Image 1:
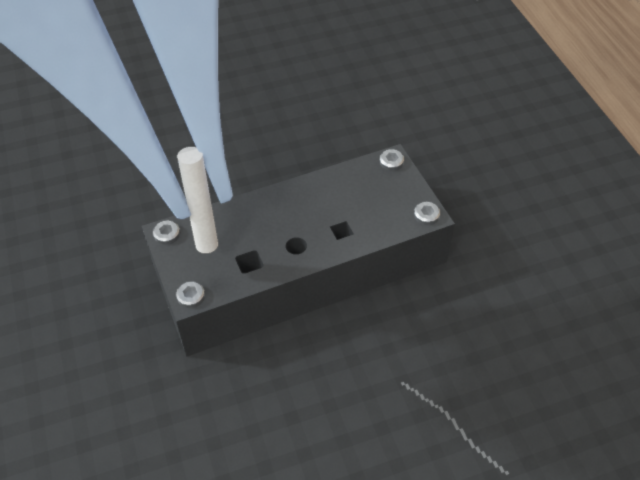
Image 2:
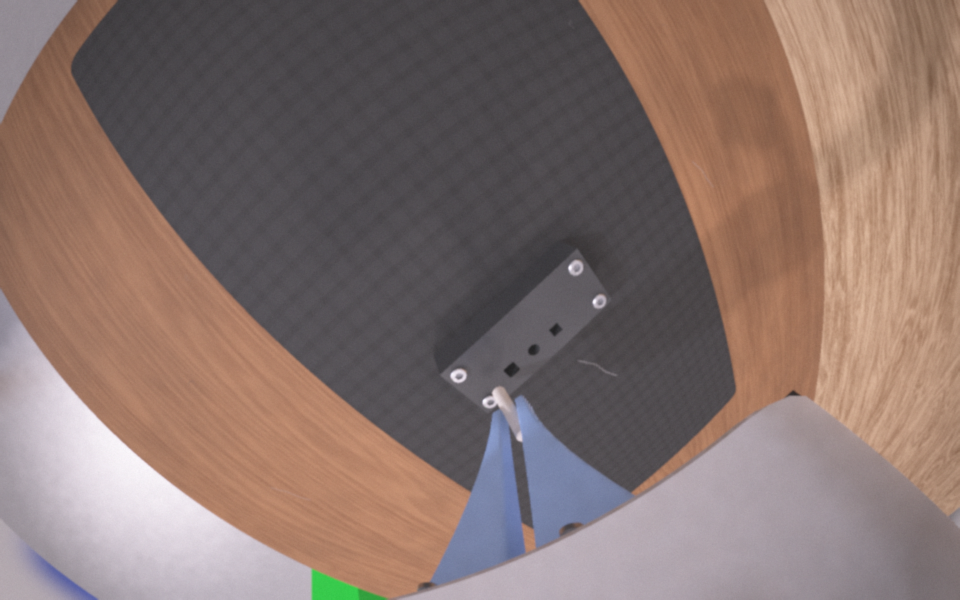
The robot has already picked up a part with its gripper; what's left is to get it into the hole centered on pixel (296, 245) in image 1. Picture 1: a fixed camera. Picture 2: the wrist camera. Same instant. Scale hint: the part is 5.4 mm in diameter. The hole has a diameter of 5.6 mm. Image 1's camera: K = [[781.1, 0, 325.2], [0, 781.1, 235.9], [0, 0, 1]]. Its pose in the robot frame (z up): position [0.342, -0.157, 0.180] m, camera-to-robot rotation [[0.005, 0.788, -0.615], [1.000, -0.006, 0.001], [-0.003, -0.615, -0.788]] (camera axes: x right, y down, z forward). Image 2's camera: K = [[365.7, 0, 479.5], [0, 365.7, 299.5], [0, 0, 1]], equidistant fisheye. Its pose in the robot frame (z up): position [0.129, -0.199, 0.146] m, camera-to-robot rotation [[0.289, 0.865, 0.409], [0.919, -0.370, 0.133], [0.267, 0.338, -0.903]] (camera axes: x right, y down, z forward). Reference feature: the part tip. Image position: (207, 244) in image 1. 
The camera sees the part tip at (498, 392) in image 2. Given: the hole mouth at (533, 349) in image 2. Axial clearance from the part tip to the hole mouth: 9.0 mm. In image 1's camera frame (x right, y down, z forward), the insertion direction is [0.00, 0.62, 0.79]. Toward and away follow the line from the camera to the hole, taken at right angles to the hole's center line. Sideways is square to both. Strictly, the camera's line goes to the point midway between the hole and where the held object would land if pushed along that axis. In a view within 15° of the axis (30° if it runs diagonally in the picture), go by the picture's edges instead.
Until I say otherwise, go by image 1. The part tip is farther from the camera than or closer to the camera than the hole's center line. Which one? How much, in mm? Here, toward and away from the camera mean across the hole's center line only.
closer, 3.0 mm

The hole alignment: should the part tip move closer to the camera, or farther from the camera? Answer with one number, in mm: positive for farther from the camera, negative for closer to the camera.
3.0

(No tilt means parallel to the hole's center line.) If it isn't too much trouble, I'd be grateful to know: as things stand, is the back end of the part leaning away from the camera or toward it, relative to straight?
Away

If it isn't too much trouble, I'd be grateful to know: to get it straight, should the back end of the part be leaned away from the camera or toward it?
Toward
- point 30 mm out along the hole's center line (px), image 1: (292, 167)
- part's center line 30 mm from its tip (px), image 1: (190, 155)
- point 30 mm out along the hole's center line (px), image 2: (565, 386)
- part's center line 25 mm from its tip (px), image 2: (519, 427)
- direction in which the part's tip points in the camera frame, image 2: [-0.25, -0.29, 0.92]
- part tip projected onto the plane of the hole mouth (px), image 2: (492, 380)
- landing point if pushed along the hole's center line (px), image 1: (211, 266)

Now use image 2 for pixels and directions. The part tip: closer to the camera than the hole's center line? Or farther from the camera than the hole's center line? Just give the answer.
farther

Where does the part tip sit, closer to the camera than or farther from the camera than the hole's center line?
farther
